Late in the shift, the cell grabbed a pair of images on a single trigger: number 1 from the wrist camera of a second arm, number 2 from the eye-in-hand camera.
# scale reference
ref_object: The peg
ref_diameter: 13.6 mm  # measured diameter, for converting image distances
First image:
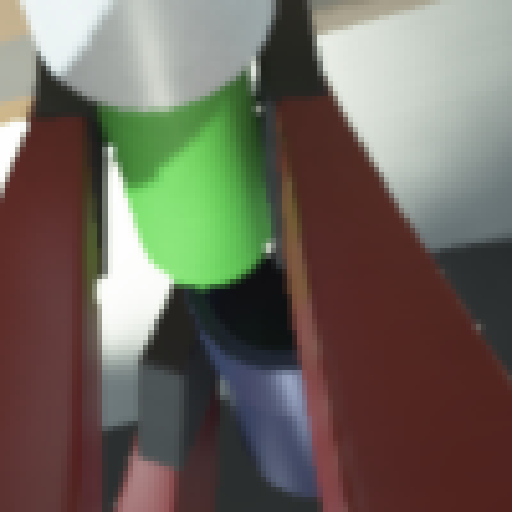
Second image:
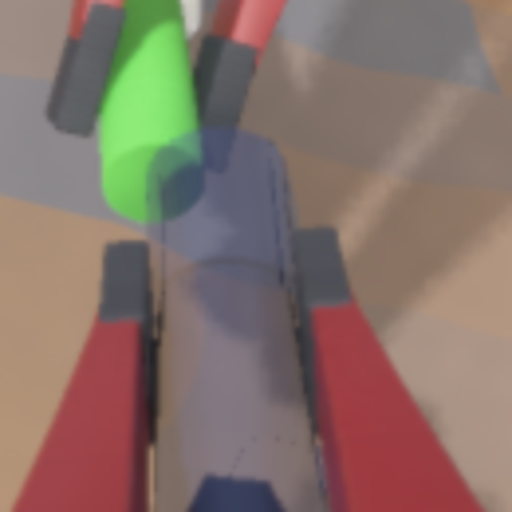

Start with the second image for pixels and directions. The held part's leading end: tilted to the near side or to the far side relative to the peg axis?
near side

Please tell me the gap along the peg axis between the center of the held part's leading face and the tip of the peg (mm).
2 mm

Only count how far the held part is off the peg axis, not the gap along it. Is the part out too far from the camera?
No

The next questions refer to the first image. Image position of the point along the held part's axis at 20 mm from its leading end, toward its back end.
(293, 322)

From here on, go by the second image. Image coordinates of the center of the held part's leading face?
(216, 173)

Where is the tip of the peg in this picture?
(154, 183)

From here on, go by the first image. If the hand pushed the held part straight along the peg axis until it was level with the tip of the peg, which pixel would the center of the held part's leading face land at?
(278, 263)

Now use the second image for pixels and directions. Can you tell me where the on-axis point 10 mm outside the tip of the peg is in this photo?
(159, 234)

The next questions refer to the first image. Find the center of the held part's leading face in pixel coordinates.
(279, 273)

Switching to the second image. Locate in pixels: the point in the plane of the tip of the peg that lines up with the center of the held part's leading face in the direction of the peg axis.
(214, 162)

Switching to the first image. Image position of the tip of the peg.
(204, 218)

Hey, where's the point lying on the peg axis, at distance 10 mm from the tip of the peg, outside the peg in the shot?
(214, 260)

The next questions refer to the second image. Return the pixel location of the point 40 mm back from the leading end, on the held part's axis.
(234, 441)

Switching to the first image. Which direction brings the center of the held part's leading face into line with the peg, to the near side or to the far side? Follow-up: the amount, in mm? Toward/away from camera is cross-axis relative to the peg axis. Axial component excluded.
far side, 6 mm
